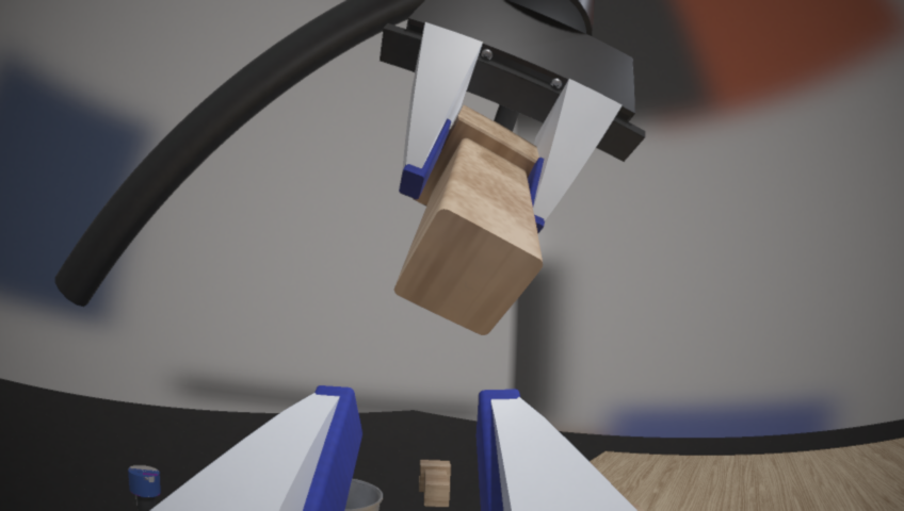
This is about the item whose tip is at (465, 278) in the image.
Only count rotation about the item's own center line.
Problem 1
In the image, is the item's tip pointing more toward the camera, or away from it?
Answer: toward

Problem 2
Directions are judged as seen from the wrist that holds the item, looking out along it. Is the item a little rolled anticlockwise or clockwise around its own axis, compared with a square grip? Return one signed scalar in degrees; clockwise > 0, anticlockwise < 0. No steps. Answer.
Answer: -8

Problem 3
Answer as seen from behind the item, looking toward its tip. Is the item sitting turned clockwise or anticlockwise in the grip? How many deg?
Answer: 8 degrees anticlockwise

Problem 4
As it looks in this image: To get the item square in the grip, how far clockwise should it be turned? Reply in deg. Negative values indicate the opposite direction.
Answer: -8

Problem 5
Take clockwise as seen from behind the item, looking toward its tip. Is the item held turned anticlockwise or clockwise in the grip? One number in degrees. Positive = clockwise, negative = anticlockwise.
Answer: -8
